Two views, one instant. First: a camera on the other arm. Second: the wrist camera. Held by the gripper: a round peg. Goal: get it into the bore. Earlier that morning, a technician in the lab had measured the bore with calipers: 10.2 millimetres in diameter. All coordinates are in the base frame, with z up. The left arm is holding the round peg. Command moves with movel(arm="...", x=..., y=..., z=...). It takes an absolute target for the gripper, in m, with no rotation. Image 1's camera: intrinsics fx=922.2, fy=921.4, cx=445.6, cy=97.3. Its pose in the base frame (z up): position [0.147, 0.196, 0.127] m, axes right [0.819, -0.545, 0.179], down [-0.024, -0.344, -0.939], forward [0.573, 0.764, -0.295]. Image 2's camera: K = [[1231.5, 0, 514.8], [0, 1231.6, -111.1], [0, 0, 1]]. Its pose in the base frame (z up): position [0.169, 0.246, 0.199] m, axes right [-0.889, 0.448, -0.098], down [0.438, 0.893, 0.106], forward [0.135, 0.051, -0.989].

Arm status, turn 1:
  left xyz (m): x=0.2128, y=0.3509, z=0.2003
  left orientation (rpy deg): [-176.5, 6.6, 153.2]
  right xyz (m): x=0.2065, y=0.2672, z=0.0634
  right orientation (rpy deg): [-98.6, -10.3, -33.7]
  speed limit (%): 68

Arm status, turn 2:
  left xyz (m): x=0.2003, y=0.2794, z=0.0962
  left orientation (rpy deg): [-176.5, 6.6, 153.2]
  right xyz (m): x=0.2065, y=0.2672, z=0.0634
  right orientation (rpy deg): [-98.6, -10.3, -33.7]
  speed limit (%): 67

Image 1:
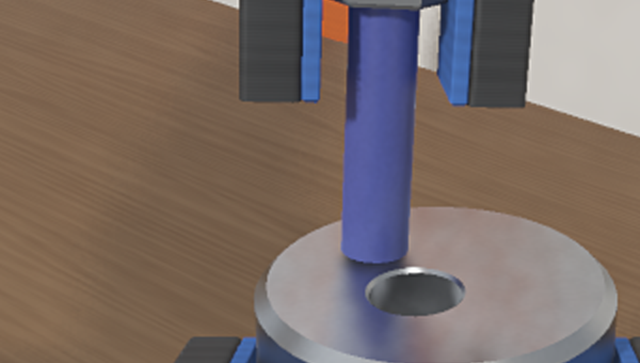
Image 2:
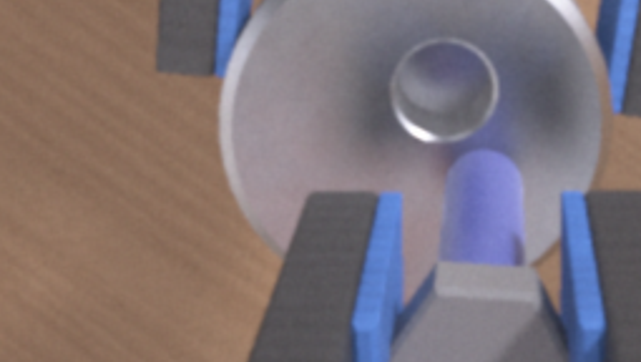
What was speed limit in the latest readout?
67%
